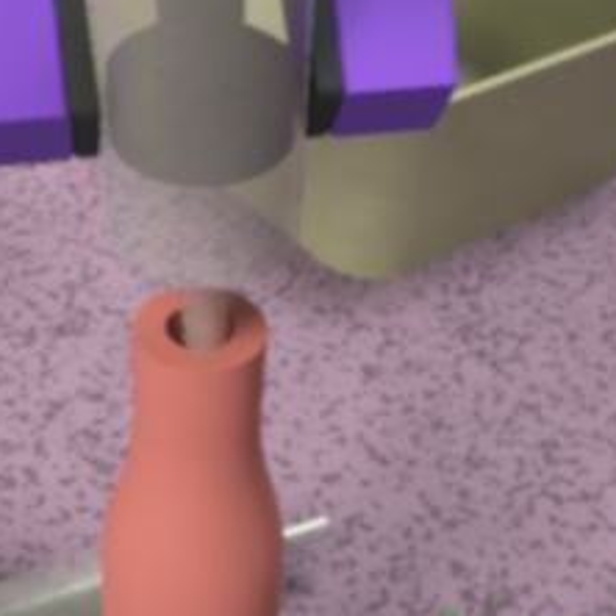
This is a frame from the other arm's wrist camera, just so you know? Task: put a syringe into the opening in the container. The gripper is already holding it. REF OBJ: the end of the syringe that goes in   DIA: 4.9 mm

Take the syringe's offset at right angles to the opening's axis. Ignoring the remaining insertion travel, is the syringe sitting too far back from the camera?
No.
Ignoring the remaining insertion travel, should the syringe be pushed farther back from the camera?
Yes.
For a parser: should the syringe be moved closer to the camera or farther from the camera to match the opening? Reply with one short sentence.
It should be moved farther from the camera.
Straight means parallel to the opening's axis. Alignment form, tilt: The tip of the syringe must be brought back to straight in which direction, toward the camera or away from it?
The tip must be brought back 4° toward the camera.
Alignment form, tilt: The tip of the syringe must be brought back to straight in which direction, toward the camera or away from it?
The tip must be brought back 4° toward the camera.
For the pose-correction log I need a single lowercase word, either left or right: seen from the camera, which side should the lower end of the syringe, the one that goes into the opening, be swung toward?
left
